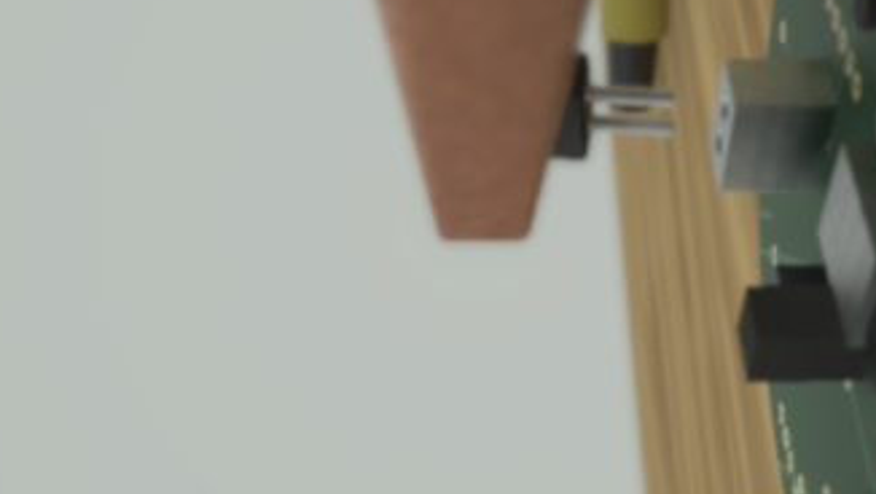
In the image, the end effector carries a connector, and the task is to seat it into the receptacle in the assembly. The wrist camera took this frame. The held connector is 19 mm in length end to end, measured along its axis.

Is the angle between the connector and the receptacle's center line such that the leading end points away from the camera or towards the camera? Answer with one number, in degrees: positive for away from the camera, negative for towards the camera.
-12
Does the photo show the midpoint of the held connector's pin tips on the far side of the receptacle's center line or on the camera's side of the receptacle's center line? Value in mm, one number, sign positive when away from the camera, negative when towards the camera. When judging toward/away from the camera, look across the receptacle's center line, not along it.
-1.2
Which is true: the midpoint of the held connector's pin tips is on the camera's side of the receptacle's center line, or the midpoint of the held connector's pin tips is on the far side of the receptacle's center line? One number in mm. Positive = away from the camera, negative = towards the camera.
-1.2
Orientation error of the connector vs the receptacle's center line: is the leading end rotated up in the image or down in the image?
Down
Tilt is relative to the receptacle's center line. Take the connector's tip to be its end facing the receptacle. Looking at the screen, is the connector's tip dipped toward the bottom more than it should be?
Yes
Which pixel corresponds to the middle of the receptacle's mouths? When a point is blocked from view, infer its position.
(721, 127)
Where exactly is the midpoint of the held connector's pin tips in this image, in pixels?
(673, 113)
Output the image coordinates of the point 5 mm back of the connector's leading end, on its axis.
(609, 109)
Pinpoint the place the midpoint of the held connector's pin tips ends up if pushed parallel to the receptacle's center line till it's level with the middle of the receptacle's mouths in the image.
(724, 112)
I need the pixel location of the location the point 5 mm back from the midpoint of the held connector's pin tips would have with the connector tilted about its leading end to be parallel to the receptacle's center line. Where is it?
(608, 114)
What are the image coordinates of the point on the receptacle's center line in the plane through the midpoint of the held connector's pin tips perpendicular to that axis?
(671, 127)
